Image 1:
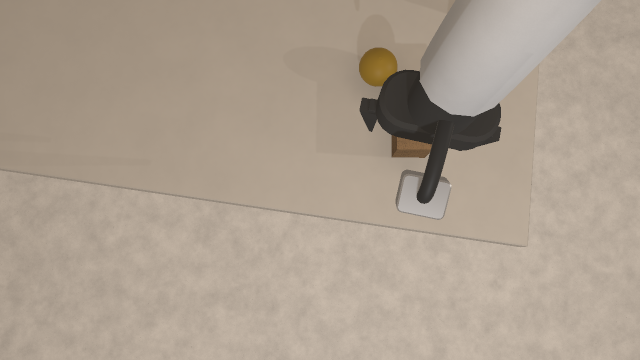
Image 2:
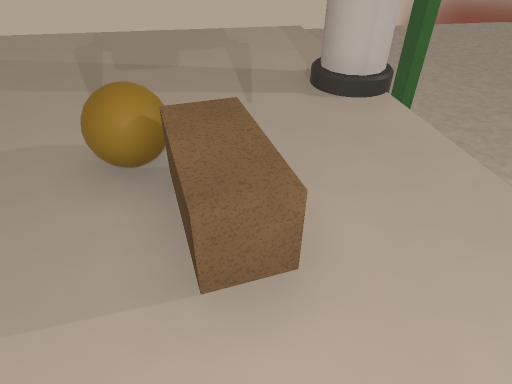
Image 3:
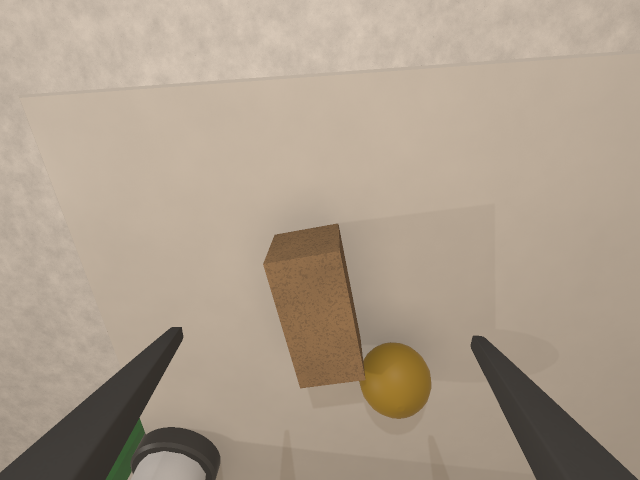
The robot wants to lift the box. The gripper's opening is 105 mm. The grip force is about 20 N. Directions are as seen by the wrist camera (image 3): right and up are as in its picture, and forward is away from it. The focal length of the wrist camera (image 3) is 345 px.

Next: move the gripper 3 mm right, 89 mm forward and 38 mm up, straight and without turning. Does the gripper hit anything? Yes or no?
No

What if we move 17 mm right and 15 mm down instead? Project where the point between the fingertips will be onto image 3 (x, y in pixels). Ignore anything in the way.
[373, 378]

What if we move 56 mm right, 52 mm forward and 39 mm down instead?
[433, 383]

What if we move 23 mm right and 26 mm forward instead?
[377, 319]

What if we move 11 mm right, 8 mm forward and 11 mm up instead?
[354, 303]

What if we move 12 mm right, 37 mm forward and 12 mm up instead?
[350, 289]

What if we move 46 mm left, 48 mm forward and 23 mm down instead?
[232, 355]

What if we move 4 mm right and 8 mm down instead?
[337, 357]

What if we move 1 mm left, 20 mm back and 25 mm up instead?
[323, 272]
